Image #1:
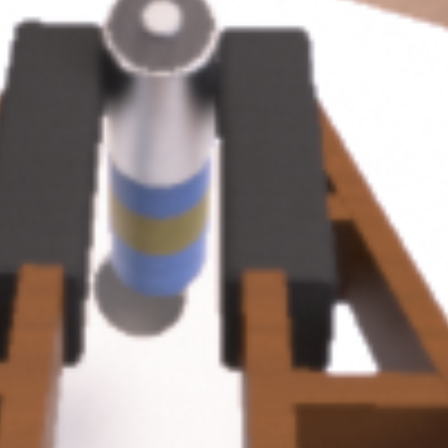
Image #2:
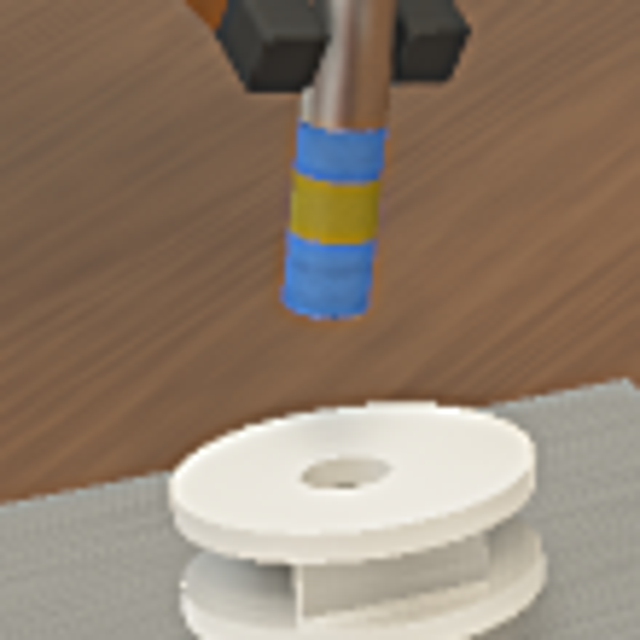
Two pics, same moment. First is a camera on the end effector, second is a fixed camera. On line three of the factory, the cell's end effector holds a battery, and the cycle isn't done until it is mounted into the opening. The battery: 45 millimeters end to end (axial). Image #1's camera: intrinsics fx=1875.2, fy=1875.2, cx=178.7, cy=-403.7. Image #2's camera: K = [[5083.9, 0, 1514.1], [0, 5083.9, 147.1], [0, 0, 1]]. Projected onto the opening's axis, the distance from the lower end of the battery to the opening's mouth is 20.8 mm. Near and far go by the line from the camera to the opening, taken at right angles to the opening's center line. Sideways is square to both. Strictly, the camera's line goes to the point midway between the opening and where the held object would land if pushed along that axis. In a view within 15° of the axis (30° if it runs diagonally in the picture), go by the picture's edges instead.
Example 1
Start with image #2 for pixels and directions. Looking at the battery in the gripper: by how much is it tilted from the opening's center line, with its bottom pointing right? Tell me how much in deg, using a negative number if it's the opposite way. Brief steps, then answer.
Bottom at [325, 306]
30 mm back along its center line: [347, 73]
If it were straight, that would be at [302, 74]
The difference has a component of 45.0 px right
At about 8.41 px/mm, that's 45.0 / 8.41 = 5.4 mm
Its top leans asin(5.4 / 30) = 10° that way, so its bottom points left
Final answer: -10
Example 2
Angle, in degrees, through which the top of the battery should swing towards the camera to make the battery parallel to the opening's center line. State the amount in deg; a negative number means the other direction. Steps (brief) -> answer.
If it were straight, the battery would be seen about 71° from end-on
It's seen about 72° from end-on
Its top leans 72 - 71 = 1° away from the camera, so its bottom points towards the camera
Final answer: 1
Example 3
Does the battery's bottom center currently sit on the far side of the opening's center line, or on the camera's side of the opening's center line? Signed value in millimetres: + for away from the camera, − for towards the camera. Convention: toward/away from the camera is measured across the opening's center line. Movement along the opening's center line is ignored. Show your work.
Image #2: bottom at [325, 306], opening at [345, 472]
Image #1: bottom at [158, 249], opening at [140, 288]
Let g be the gap along the axis, d the offset away from image #2's camera, and s the offset to the right in image #2
s ≈ -0.4 mm
In image #2 it looks 20.7 mm out along the axis: 0.94 g + 0.35 d = 20.7
In image #1 it looks 4.2 mm out along the axis: 0.37 g - 0.92 d + 0.09 s = 4.2
Solving: g = 20.6 mm, d = 3.7 mm
Final answer: 3.7
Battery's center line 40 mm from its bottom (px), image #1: [161, 48]
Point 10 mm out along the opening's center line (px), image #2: [338, 397]
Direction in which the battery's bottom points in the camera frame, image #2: [-0.15, 0.96, 0.25]
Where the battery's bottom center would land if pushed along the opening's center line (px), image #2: [341, 463]
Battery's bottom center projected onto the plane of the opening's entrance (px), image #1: [128, 317]
